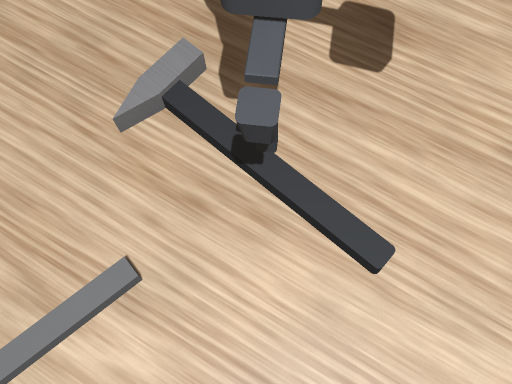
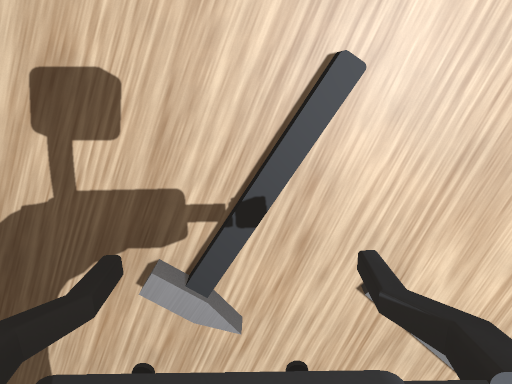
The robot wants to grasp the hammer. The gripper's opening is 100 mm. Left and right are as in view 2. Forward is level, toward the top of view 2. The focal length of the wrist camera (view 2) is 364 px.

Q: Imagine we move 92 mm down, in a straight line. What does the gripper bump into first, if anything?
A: Nothing

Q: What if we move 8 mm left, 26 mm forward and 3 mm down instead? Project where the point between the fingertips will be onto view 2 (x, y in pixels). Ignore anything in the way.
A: (218, 202)

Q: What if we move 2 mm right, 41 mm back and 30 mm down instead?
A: (246, 303)

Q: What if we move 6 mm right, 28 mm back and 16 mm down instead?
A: (254, 297)

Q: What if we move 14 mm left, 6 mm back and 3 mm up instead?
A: (205, 278)
